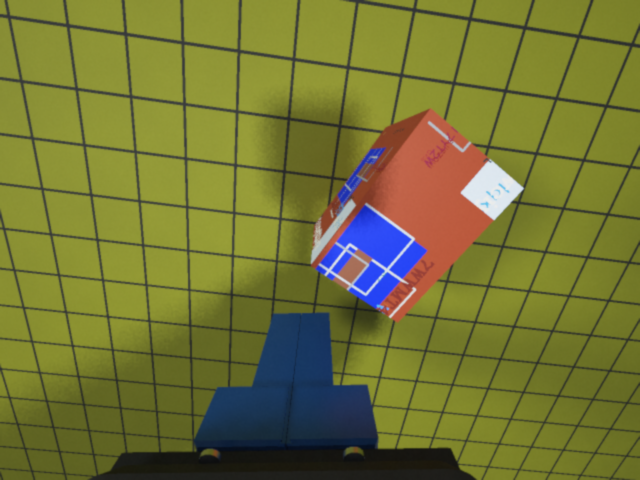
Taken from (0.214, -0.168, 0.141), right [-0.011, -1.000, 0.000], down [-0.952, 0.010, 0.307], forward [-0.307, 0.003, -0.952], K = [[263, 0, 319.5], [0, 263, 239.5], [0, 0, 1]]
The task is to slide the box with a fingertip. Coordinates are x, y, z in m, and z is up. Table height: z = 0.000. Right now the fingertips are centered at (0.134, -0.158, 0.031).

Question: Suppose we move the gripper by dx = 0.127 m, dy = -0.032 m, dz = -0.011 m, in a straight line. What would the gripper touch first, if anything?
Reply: The box
